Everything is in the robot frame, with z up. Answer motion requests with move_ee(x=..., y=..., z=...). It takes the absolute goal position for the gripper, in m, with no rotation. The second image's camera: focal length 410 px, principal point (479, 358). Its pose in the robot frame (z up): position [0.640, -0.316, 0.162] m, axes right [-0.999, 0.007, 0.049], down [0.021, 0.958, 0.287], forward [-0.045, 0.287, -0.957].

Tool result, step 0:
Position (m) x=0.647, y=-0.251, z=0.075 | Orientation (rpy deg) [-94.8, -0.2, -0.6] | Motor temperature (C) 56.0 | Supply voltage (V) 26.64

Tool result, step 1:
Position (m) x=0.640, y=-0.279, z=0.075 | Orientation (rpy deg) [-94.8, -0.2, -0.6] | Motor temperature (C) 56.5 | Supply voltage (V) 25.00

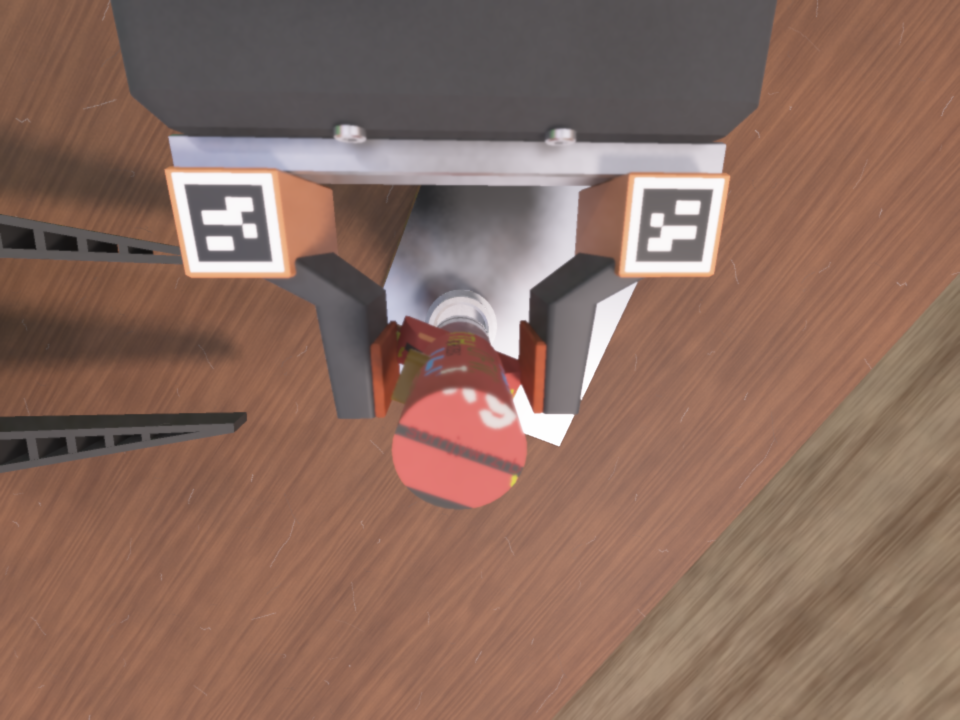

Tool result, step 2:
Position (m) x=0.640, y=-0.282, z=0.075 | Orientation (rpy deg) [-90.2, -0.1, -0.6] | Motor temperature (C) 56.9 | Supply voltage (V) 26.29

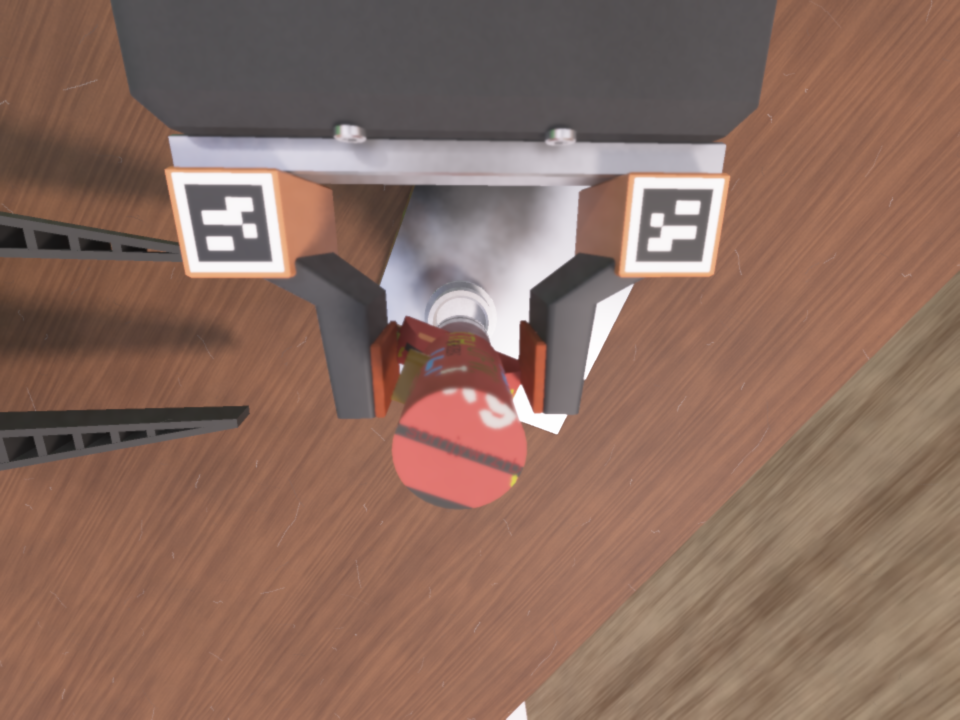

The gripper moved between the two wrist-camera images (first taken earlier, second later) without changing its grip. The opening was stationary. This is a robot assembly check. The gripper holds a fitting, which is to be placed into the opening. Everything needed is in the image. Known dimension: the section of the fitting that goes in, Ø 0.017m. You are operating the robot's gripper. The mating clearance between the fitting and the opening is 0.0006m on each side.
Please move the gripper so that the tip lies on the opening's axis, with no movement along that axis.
move_ee(x=0.640, y=-0.282, z=0.075)
